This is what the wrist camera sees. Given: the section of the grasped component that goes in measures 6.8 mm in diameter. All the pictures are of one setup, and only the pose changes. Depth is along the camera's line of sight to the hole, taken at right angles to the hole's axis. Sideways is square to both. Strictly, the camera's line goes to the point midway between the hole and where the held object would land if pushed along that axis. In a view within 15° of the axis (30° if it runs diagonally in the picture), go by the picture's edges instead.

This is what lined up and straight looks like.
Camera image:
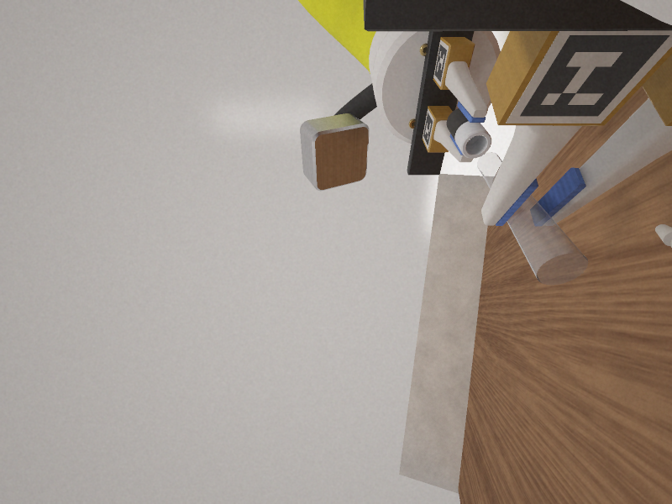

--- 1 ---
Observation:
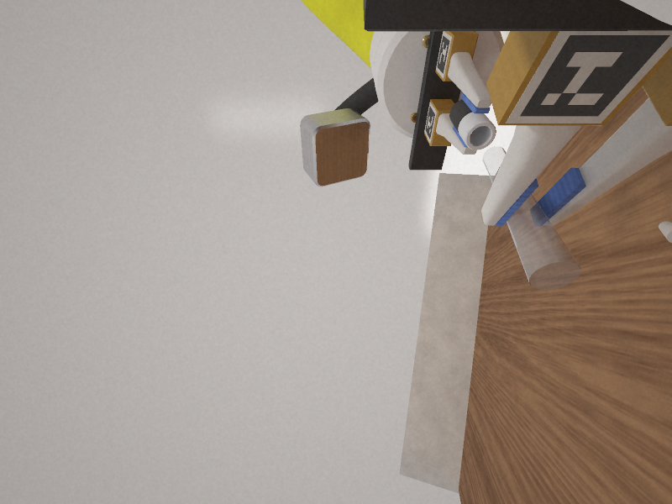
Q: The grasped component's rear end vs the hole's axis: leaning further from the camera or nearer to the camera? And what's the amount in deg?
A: Further, 2°
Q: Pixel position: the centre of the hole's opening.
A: (480, 136)
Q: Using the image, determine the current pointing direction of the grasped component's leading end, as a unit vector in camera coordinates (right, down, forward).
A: [0.06, -0.74, 0.67]

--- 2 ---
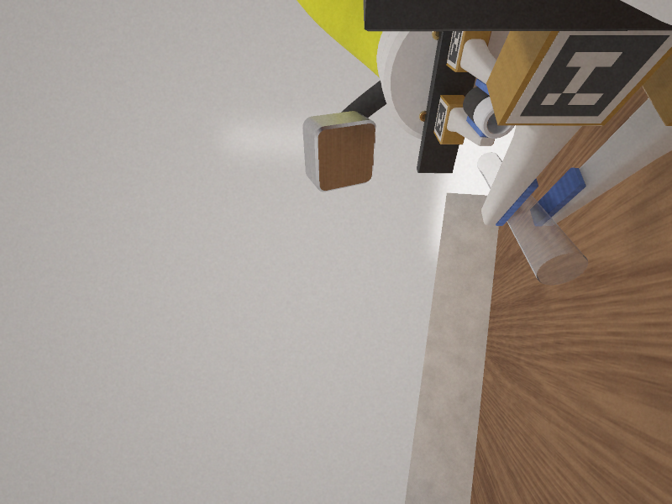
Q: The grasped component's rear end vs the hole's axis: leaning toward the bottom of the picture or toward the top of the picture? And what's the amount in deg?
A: Down, 4°
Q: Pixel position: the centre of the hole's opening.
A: (499, 122)
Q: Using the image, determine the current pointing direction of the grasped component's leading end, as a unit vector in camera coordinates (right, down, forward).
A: [0.02, -0.69, 0.73]

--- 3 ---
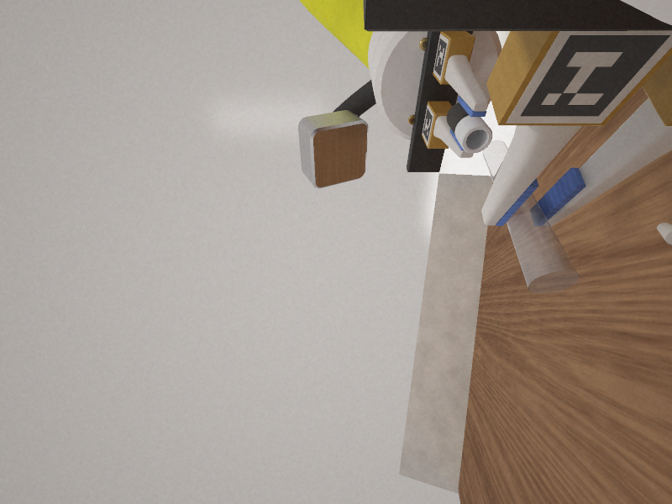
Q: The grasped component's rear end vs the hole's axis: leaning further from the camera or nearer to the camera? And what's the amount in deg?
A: Further, 7°
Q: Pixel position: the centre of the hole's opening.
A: (477, 140)
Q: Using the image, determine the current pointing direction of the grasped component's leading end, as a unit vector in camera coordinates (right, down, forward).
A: [0.02, -0.81, 0.59]

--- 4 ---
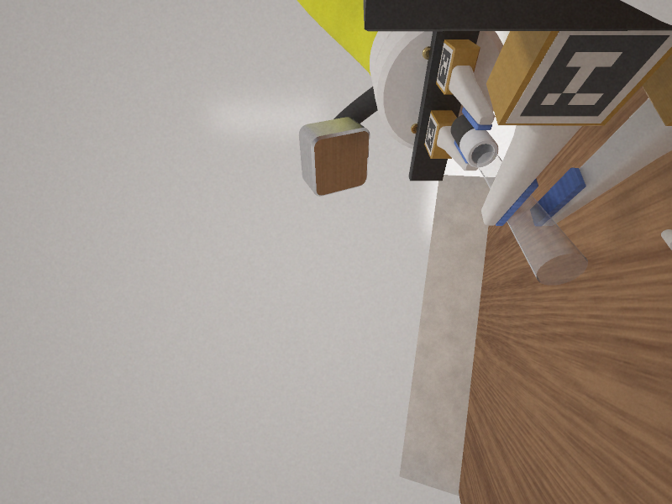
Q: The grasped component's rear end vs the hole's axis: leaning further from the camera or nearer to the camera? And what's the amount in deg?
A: 0°
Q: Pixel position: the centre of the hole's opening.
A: (482, 154)
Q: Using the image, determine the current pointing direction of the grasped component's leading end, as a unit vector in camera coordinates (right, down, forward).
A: [0.02, -0.69, 0.72]

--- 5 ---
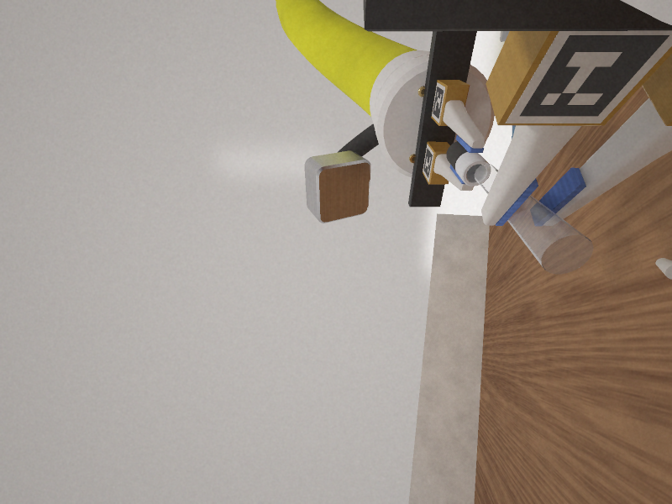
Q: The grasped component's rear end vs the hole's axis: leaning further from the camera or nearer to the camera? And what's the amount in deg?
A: Nearer, 2°
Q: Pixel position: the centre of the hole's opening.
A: (476, 173)
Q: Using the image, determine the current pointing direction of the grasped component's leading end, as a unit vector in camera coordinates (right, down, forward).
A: [0.03, -0.56, 0.83]

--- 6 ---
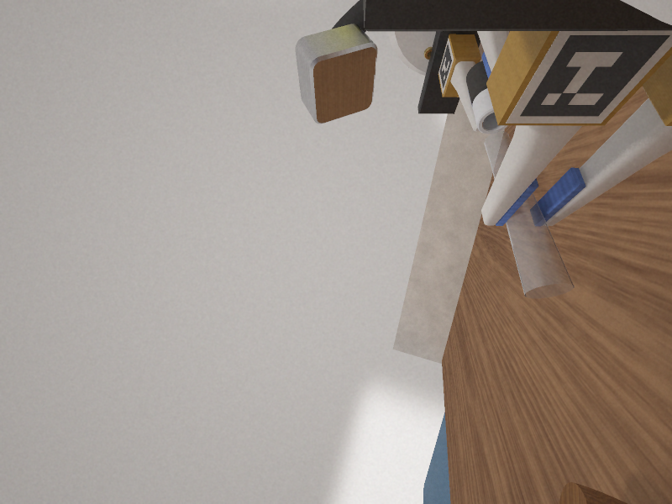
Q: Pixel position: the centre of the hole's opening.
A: (495, 121)
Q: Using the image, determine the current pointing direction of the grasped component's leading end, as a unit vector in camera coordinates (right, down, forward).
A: [-0.02, -0.89, 0.46]
